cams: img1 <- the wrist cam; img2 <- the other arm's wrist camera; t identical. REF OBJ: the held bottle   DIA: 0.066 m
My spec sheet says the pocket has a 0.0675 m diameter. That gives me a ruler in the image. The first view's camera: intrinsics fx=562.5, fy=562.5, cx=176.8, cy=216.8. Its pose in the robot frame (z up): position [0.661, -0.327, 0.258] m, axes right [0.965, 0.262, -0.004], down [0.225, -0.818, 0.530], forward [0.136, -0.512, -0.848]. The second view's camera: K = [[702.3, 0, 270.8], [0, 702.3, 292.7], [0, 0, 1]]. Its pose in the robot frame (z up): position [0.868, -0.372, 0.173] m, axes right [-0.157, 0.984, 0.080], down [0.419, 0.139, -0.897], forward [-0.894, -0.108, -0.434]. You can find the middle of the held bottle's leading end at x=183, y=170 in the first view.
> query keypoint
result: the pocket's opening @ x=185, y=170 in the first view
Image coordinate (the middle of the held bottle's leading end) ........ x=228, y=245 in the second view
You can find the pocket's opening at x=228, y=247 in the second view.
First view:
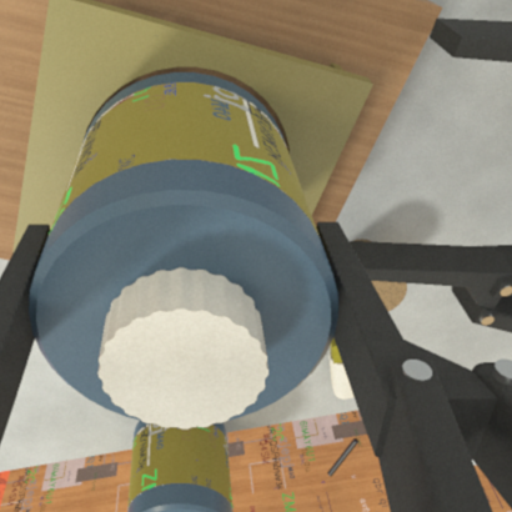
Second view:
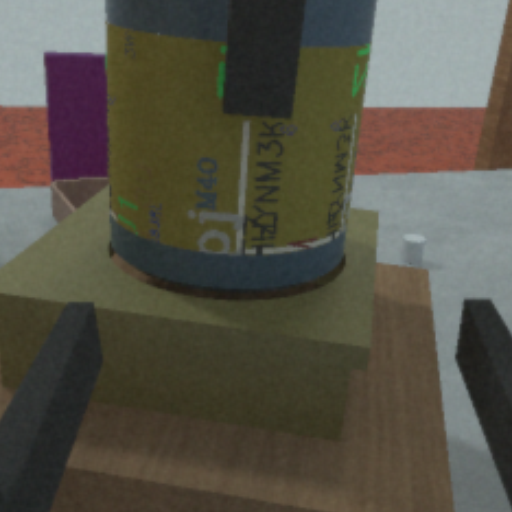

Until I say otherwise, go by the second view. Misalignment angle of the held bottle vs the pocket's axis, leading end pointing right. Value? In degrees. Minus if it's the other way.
0
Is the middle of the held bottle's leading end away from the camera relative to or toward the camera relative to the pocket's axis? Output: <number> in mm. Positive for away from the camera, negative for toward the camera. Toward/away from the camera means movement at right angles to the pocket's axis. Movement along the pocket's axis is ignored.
+0.5
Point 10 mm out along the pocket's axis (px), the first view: x=185, y=184
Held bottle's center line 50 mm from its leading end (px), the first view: x=183, y=263
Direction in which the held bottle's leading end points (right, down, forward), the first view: [0.01, -0.53, 0.85]
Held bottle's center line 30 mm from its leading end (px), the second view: x=234, y=142
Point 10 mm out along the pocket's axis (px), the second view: x=230, y=214
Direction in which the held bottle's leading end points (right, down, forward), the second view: [-0.08, 0.90, 0.43]
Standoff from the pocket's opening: 0.4 mm
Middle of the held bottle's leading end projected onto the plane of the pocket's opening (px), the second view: x=228, y=247
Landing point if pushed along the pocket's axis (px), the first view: x=183, y=170
